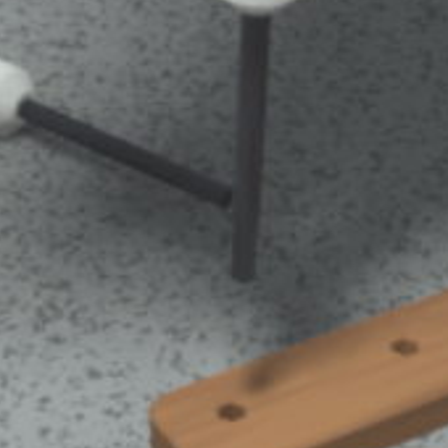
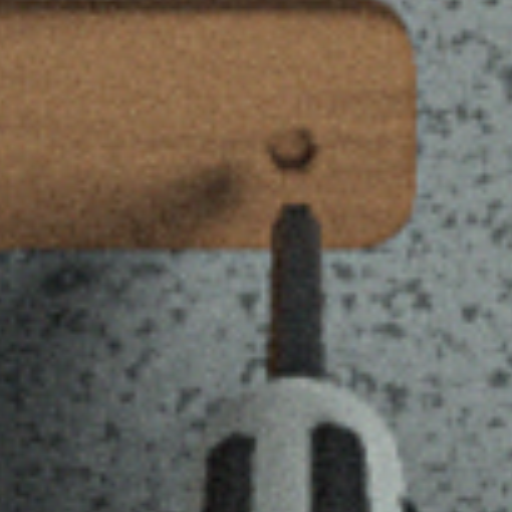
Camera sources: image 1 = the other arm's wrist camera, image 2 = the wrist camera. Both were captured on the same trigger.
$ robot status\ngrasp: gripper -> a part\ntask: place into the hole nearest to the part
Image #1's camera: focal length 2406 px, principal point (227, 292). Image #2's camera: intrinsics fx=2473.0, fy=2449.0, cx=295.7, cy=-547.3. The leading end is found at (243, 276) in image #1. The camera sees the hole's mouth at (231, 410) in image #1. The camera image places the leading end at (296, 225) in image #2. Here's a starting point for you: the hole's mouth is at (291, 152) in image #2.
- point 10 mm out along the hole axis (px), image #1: (232, 354)
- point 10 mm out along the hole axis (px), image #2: (293, 192)
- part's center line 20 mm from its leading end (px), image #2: (296, 320)
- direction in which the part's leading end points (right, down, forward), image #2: [0.00, 0.00, 1.00]
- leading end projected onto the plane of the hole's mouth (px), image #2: (292, 120)
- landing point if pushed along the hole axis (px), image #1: (241, 421)

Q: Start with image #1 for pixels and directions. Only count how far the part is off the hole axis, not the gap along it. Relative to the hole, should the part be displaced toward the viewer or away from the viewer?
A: Away from the viewer

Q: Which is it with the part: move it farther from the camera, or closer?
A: Move it farther from the camera, 2.4 mm.

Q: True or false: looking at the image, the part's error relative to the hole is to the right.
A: True

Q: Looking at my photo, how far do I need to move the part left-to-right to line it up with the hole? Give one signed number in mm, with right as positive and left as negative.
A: -1.4 mm

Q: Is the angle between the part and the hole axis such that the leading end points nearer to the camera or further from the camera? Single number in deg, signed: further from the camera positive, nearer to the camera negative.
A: 1

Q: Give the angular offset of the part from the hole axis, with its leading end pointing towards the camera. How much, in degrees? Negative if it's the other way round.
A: -1
